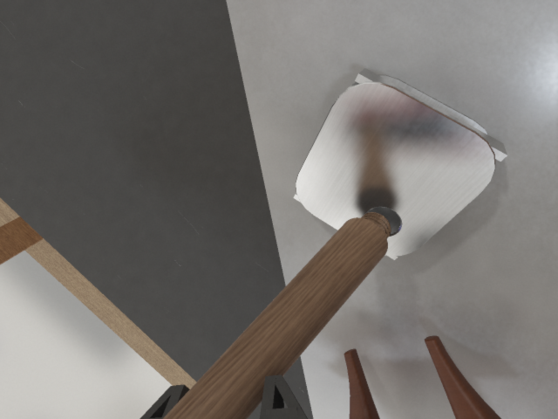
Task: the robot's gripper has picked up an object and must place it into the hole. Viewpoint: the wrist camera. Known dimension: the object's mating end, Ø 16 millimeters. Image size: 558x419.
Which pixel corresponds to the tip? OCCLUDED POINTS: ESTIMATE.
(375, 226)
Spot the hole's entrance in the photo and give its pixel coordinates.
(382, 222)
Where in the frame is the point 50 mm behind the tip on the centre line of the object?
(321, 287)
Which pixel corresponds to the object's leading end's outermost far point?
(372, 237)
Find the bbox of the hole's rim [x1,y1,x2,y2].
[365, 207, 400, 235]
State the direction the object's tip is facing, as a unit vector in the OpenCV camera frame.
[0.62, -0.43, 0.66]
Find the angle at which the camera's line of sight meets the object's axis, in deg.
37°
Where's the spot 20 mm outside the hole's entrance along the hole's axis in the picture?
(374, 247)
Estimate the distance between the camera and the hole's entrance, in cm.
15.3 cm
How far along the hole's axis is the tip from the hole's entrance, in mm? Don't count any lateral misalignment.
2.7 mm
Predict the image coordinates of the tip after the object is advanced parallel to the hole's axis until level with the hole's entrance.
(376, 222)
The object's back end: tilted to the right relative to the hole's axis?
no
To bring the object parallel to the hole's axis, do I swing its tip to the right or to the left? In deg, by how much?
left, 14°
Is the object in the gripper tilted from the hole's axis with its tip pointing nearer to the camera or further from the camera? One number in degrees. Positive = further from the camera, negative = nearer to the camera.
2
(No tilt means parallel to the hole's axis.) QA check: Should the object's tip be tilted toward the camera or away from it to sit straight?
The tip should be tilted 2° toward the camera.
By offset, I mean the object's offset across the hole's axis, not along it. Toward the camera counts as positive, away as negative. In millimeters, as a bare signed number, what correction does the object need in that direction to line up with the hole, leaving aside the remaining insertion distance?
1.4
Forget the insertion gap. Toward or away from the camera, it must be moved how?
Toward the camera
